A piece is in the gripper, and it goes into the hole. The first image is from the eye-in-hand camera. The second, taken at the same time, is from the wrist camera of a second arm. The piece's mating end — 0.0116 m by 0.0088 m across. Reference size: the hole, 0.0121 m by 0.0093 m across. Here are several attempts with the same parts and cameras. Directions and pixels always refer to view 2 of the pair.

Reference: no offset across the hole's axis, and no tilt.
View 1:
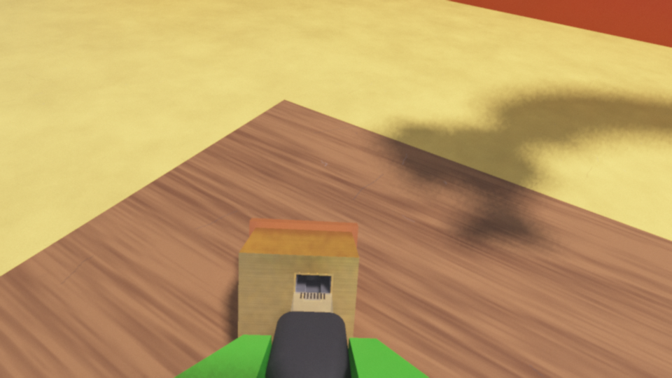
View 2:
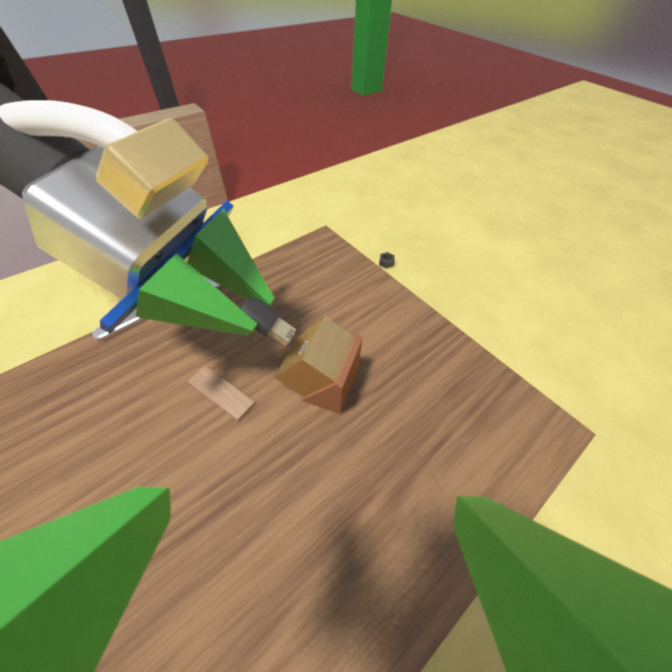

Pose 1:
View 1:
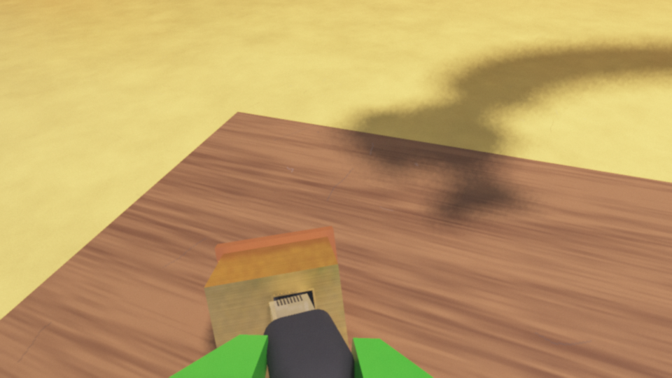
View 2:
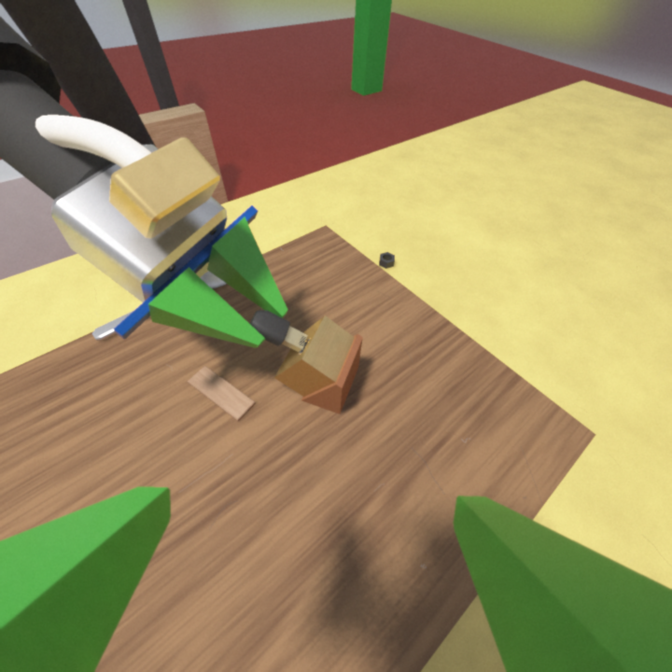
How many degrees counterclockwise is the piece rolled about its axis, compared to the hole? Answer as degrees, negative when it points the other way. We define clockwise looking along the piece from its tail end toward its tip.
-2.5
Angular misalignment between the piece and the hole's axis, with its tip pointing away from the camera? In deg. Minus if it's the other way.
5.6
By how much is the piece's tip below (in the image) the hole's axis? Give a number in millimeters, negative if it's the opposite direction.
-1
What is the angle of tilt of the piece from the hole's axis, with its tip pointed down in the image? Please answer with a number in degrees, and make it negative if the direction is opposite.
-7.9
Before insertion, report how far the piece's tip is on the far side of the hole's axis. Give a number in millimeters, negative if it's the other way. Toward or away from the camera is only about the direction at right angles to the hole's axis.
1
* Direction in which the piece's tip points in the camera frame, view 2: [0.81, 0.44, 0.38]
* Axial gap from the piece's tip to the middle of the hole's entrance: 2 mm

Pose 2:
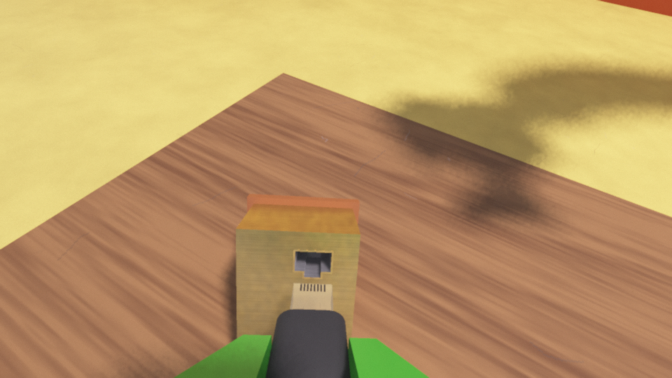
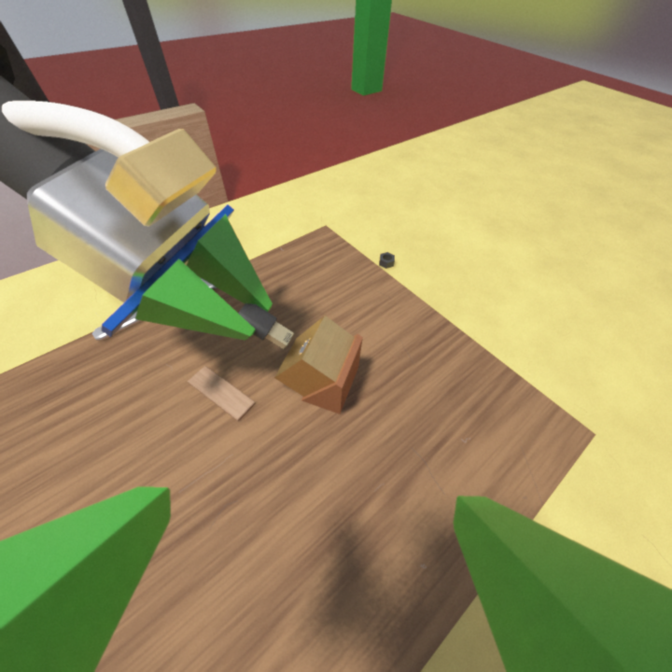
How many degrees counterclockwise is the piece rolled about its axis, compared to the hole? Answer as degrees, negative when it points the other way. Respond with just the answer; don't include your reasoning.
0.0
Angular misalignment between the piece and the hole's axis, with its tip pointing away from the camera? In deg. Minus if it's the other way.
-3.5
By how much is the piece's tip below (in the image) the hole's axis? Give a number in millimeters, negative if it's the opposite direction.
3
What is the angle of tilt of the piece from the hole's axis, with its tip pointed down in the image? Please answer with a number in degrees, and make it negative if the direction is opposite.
-2.3
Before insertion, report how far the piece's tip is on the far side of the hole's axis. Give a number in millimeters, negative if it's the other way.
4
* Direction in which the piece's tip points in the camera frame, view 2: [0.81, 0.54, 0.23]
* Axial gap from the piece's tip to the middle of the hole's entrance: 10 mm

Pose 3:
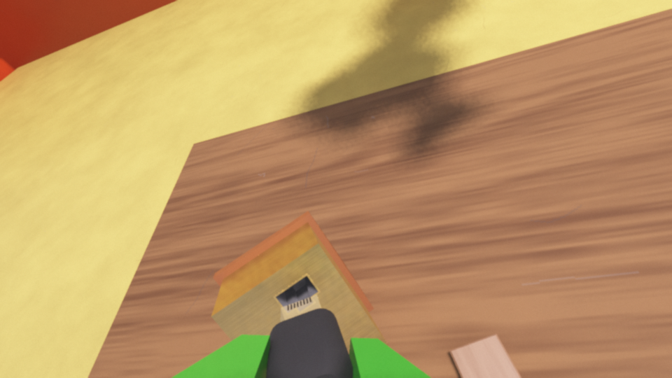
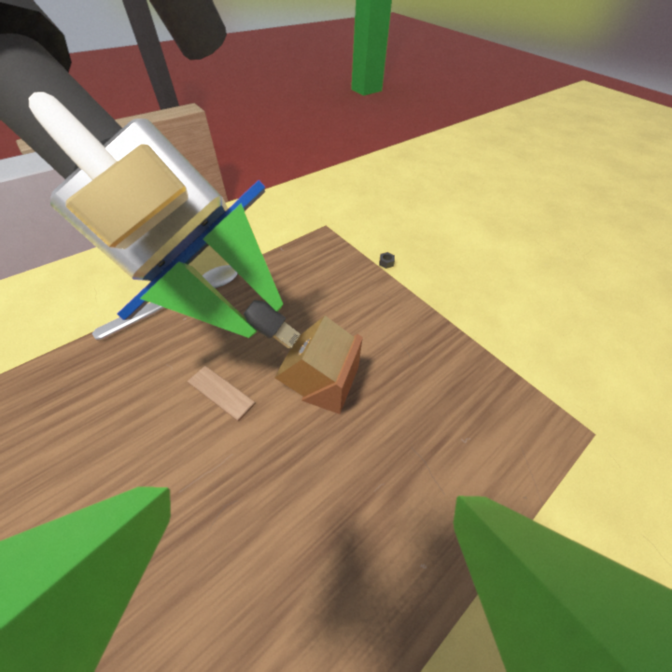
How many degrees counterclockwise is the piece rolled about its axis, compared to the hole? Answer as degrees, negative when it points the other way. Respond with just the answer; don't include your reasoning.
-16.2
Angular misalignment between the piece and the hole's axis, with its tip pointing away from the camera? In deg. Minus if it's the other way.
4.5
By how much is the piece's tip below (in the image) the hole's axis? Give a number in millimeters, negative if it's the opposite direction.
1
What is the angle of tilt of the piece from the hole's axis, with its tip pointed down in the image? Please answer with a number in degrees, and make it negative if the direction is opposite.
2.6
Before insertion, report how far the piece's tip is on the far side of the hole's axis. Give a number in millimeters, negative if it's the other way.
2
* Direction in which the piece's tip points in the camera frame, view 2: [0.72, 0.59, 0.36]
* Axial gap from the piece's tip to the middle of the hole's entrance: 8 mm

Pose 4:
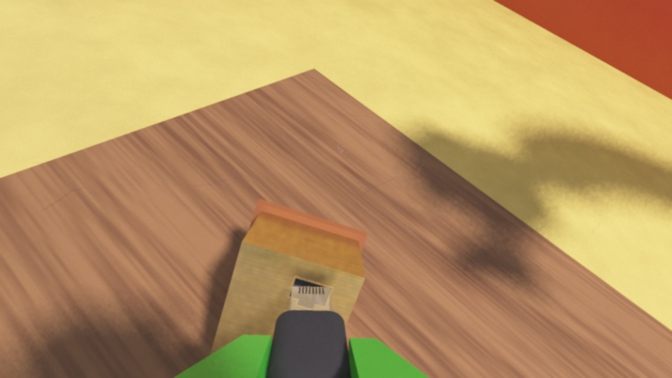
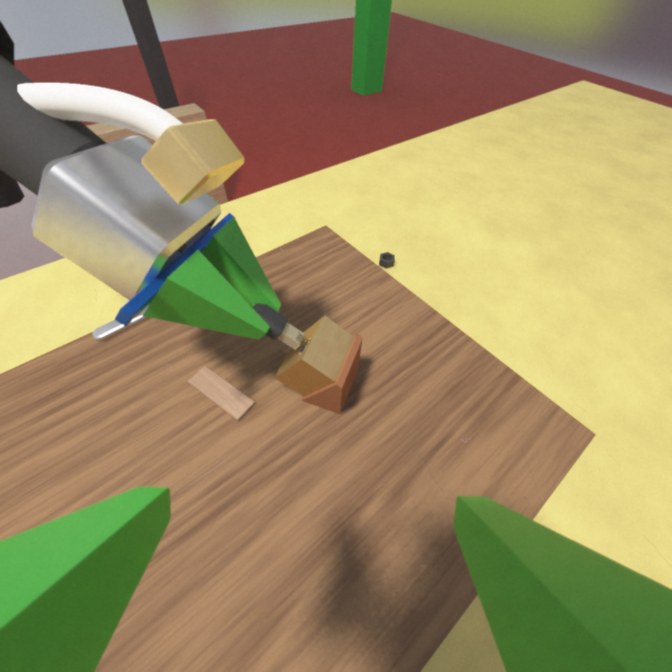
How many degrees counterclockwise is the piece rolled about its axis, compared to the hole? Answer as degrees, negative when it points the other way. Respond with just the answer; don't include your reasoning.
14.9
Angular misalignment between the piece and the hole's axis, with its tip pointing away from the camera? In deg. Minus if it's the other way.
2.4
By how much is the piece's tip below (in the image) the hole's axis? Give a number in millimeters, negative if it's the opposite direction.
-1
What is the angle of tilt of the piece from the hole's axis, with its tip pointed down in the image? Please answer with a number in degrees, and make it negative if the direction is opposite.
-1.8
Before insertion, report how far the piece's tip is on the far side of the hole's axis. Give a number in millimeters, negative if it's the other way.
-2
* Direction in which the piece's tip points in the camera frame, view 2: [0.78, 0.54, 0.33]
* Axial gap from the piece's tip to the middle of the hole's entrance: 5 mm

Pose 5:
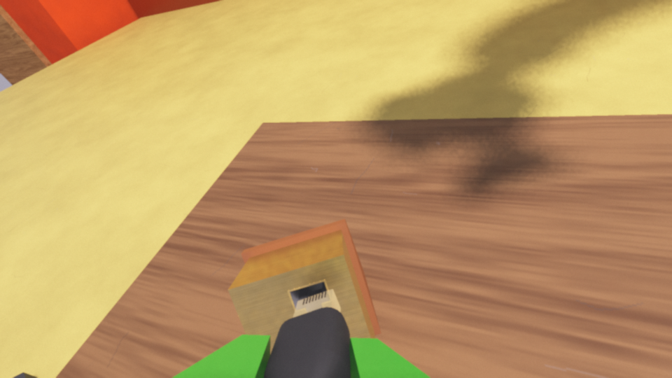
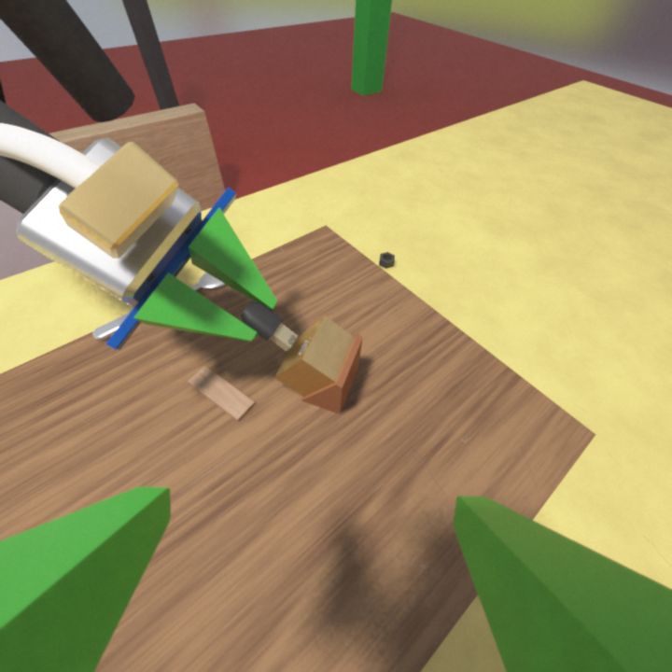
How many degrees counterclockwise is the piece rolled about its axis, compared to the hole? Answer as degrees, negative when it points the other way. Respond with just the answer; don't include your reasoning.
3.7
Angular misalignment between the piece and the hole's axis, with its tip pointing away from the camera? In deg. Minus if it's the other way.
0.2
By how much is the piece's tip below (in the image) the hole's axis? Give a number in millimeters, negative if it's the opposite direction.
3
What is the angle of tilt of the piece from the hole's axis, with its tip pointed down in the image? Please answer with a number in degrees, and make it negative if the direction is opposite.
2.7
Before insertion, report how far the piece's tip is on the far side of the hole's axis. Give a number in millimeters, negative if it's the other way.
-3
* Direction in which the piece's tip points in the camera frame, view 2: [0.74, 0.61, 0.28]
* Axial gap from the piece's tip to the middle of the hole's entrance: 9 mm
